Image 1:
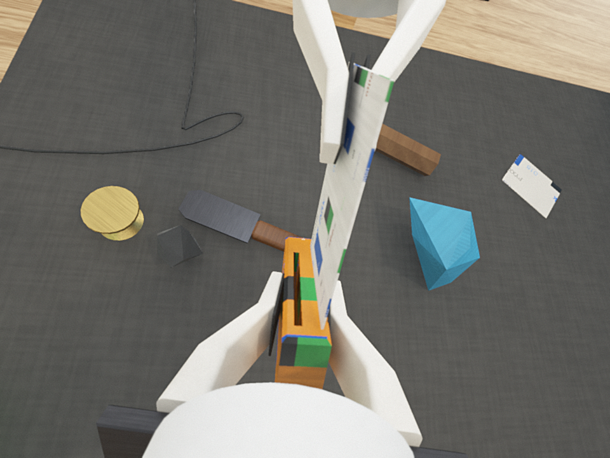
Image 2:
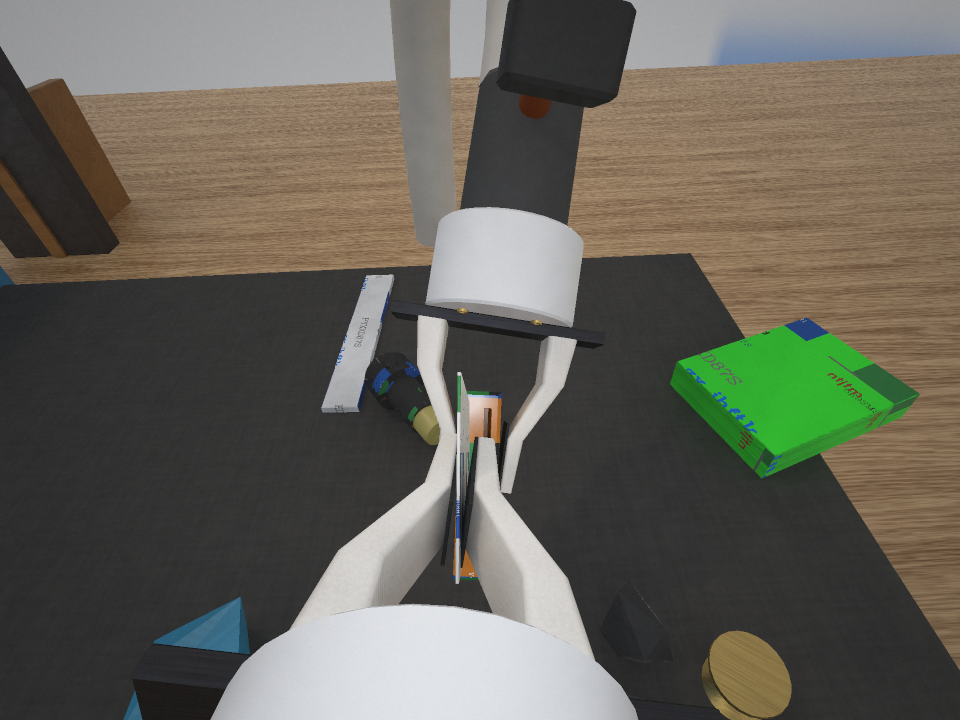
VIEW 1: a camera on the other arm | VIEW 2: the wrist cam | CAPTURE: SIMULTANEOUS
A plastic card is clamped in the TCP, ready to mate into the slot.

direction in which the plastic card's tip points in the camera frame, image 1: [-0.17, 0.84, 0.51]
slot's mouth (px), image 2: (485, 472)
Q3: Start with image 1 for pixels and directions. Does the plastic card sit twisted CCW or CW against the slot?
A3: It sits twisted 2° CCW.
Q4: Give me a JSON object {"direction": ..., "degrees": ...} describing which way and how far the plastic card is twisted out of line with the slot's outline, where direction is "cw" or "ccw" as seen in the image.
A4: {"direction": "ccw", "degrees": 2}
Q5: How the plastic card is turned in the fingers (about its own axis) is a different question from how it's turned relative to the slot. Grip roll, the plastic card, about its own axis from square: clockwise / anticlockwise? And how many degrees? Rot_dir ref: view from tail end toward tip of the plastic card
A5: anticlockwise, 7°
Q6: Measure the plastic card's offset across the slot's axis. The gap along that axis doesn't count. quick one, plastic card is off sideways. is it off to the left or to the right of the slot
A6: to the right
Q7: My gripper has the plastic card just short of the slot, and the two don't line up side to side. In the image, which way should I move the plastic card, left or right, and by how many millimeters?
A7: Left, 8.2 mm
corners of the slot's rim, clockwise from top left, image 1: (293, 251), (299, 252), (302, 325), (294, 325)
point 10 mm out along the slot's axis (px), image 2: (486, 476)
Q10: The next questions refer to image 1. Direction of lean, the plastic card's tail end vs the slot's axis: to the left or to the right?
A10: right
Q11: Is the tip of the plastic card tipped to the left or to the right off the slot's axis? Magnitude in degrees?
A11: left, 3°
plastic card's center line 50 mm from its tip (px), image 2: (463, 468)
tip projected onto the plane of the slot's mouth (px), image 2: (468, 463)
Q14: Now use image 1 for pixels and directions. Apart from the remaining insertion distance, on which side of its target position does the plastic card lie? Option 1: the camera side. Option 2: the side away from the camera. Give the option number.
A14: 1
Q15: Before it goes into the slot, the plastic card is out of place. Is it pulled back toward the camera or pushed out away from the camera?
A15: Pulled back
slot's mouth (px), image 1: (297, 282)
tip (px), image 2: (468, 464)
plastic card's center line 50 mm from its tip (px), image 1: (340, 177)
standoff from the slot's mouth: 3.9 mm
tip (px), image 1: (315, 281)
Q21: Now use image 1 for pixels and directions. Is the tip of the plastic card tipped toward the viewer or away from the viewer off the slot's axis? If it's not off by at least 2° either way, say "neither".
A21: away
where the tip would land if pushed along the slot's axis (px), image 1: (314, 288)
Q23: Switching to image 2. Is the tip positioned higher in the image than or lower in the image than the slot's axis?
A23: higher
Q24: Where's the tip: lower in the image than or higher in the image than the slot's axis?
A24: higher
